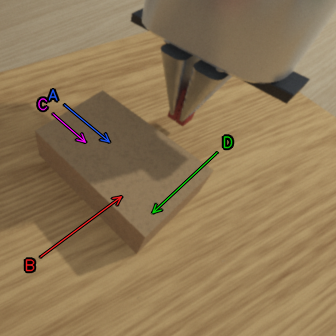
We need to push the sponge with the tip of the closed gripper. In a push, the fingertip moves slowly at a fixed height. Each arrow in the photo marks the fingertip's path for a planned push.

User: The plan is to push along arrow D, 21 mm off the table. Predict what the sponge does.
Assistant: It slides, and turns clockwise by about 40° (seen from above).
